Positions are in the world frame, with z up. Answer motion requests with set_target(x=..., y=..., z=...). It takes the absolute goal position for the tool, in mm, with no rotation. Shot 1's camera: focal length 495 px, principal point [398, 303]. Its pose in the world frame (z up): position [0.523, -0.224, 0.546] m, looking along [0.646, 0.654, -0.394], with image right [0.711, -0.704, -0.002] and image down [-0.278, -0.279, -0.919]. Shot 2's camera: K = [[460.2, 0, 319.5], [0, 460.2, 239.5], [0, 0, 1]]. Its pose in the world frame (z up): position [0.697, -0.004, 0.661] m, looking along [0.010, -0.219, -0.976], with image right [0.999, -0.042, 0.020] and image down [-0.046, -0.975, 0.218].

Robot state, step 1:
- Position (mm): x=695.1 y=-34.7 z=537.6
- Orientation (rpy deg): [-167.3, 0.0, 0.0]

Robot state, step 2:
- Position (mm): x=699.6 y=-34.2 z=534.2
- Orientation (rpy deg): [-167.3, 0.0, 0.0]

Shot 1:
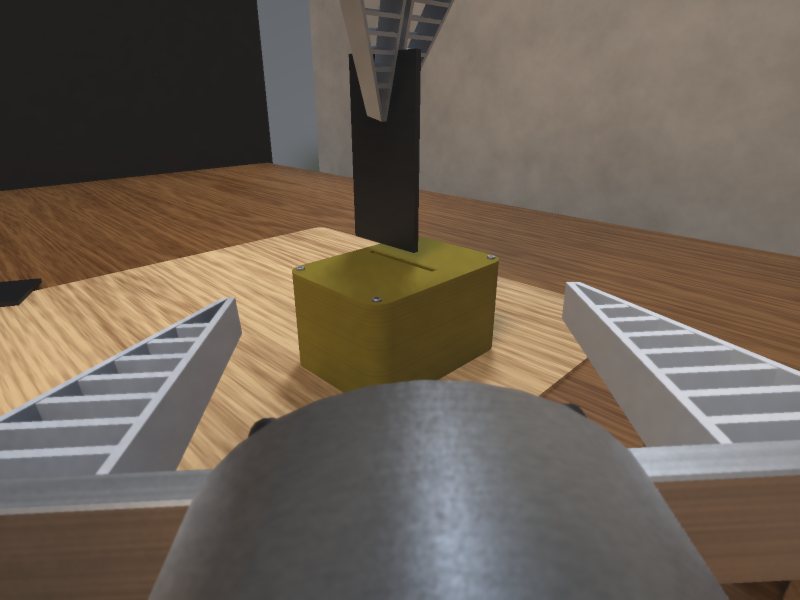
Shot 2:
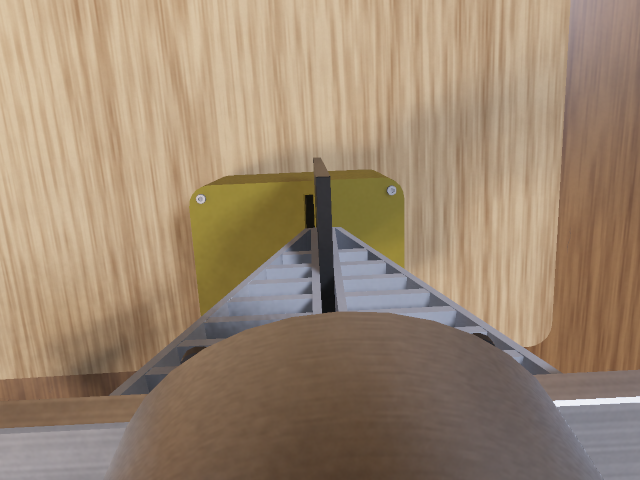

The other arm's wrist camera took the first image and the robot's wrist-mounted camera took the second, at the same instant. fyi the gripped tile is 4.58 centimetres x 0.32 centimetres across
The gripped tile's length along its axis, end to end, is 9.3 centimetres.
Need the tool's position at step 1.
x=695.1 y=-34.7 z=537.6

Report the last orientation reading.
[-167.3, 0.0, 0.0]
